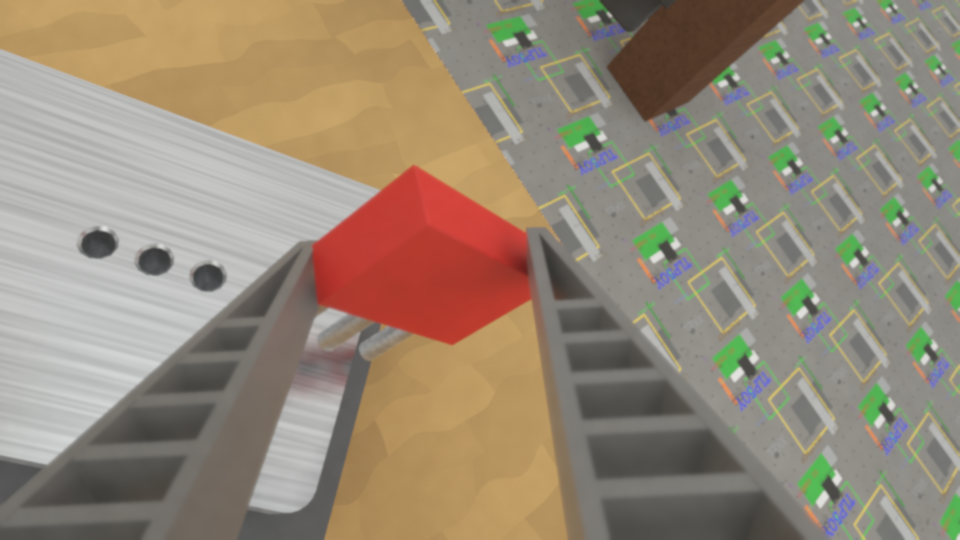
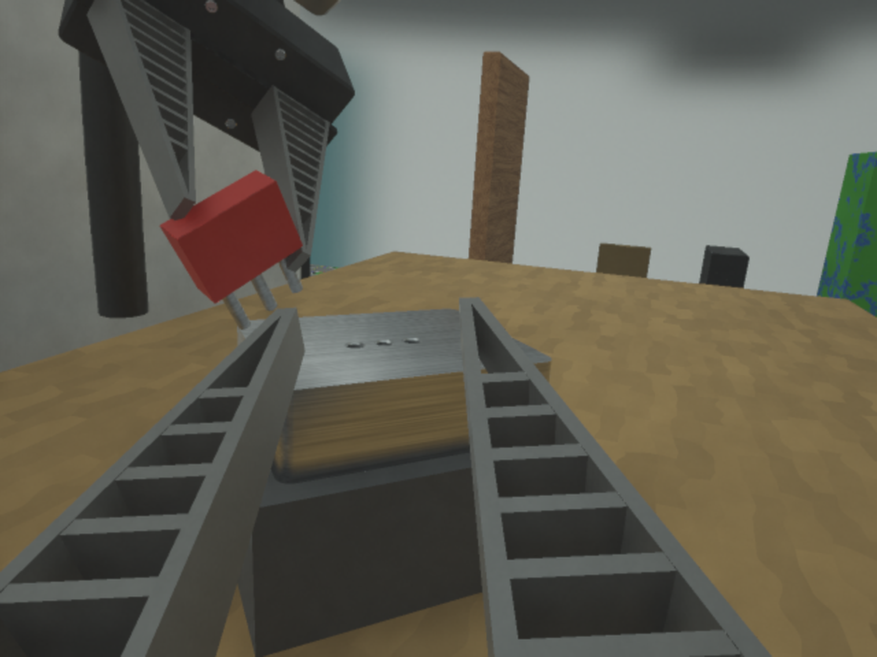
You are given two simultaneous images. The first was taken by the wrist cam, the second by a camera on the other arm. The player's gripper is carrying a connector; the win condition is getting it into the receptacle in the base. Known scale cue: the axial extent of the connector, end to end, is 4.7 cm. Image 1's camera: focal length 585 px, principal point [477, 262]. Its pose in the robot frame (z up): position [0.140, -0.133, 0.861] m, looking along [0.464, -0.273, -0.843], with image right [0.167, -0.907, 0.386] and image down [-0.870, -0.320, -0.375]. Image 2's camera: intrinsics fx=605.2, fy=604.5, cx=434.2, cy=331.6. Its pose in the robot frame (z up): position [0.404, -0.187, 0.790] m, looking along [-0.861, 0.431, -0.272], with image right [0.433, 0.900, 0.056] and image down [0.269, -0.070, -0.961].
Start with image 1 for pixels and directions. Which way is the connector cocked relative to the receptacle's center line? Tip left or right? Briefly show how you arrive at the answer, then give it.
Tip at [325, 341]
30 mm back along its center line: [423, 275]
If it were straight, that would be at [354, 297]
The difference has a component of 75.3 px right
At about 5.24 px/mm, that's 75.3 / 5.24 = 14.4 mm
Its top leans asin(14.4 / 30) = 29° that way, so its tip points left
So: left
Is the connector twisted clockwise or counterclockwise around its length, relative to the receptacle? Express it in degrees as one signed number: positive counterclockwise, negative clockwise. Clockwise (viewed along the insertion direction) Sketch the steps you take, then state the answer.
Across its tip, its midline runs from [324, 332] to [326, 350]
Matched to the receptacle, that would run from [327, 333] to [324, 349]
So it's rolled about 16° counterclockwise
So: 16
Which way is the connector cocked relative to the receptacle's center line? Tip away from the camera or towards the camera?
towards
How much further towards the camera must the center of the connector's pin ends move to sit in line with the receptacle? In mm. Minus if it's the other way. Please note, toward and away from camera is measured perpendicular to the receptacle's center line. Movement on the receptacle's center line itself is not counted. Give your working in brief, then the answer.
Image 1: tip at [325, 341], receptacle at [154, 259]
Image 2: tip at [271, 306], receptacle at [384, 342]
Let g be the gap along the axis, d the offset away from image 1's camera, and s the offset to the right in image 1
s ≈ 37.7 mm
In image 1 it looks -23.6 mm out along the axis: 0.38 g + 0.87 d - 0.29 s = -23.6
In image 2 it looks 12.3 mm out along the axis: 0.96 g - 0.24 d - 0.17 s = 12.3
Solving: g = 14.3 mm, d = -20.8 mm
So: -20.8
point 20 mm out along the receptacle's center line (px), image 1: [146, 221]
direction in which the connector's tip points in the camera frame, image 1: [-0.76, 0.49, 0.43]
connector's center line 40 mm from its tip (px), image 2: [227, 220]
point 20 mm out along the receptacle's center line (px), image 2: [385, 293]
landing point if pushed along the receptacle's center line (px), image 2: [272, 342]
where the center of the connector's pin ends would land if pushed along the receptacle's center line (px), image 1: [315, 356]
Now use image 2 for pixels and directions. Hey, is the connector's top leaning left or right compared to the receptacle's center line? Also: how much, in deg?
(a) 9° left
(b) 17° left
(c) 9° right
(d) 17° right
b
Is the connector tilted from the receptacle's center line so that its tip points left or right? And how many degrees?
right, 17°
